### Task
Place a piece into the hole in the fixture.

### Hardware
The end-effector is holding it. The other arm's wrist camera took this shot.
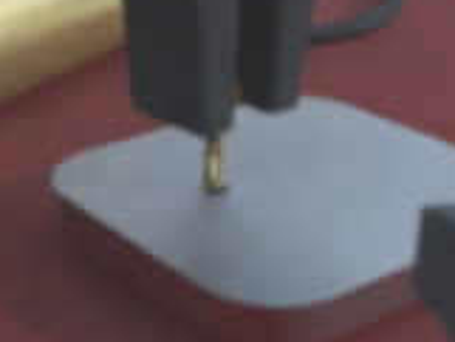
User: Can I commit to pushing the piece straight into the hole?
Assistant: Yes. It's lined up and straight, so guide it straight in.

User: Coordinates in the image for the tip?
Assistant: (212, 186)

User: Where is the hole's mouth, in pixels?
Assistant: (215, 188)

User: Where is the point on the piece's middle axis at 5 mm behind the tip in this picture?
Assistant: (213, 157)

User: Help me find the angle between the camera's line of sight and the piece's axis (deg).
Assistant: 64

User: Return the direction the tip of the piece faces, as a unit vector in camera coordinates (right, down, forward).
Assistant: [0.04, 0.86, 0.50]

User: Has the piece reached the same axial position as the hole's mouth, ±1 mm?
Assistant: Yes

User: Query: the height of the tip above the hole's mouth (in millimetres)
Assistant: 0.2

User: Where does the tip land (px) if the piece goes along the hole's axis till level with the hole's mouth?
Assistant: (212, 187)

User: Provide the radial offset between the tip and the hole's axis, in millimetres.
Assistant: 0.6
